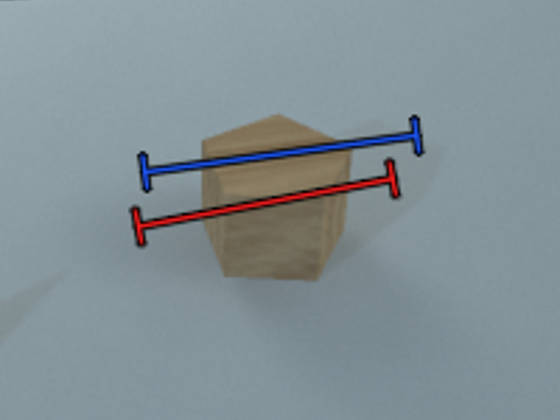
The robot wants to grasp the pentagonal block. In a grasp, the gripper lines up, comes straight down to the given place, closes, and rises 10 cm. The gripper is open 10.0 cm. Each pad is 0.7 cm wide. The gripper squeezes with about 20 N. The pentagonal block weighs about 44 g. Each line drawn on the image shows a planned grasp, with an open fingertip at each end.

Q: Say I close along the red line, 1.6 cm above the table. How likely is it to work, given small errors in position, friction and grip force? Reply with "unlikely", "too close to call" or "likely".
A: likely
